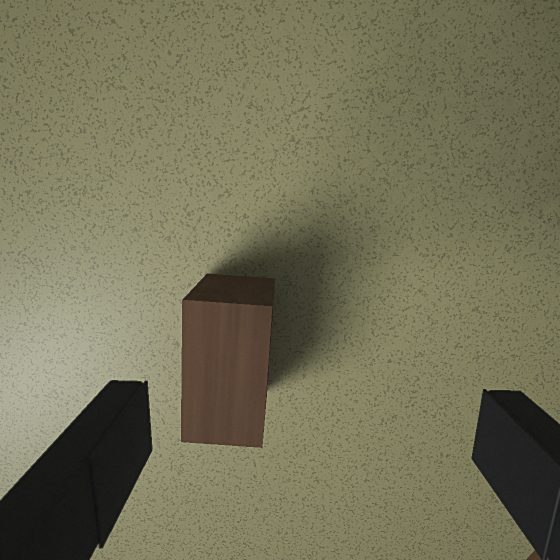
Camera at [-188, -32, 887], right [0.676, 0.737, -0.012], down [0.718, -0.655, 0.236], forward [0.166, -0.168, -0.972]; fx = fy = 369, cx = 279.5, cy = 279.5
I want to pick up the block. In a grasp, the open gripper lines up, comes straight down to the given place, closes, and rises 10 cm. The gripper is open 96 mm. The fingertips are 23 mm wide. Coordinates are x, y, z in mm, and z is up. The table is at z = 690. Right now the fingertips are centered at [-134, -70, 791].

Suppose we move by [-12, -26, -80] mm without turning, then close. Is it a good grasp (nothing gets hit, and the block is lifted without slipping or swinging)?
Yes
